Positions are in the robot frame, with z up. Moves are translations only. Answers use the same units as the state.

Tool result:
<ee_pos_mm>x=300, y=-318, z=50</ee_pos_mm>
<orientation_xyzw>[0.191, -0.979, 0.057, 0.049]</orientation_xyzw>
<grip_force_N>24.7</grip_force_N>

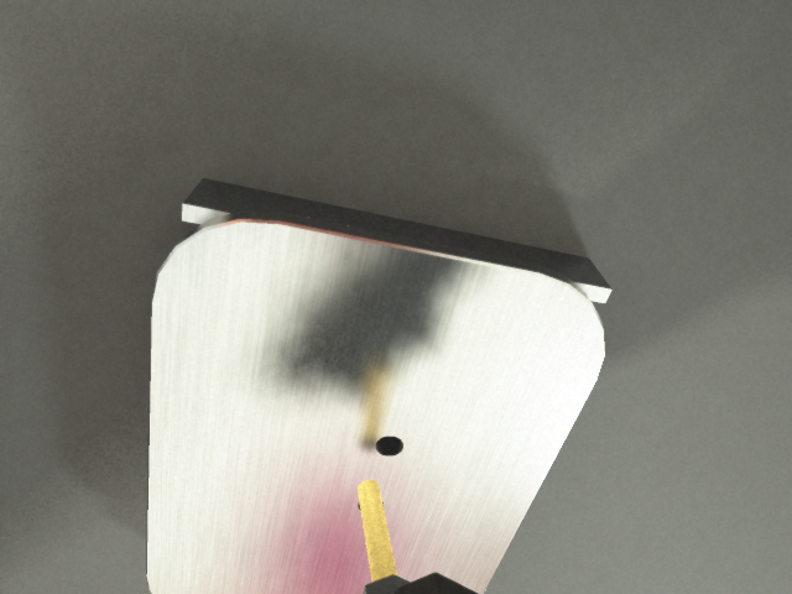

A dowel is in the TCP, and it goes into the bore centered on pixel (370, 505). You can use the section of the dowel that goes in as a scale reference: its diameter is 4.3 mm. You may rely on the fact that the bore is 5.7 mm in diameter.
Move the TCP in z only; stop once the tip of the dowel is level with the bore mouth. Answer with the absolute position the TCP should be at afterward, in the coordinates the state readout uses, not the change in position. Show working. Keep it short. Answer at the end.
Now at x=300, y=-318, z=50
Move by x=0, y=0, z=-6
x: 300 + 0 = 300
y: -318 + 0 = -318
z: 50 - 6 = 44
So: x=300, y=-318, z=44
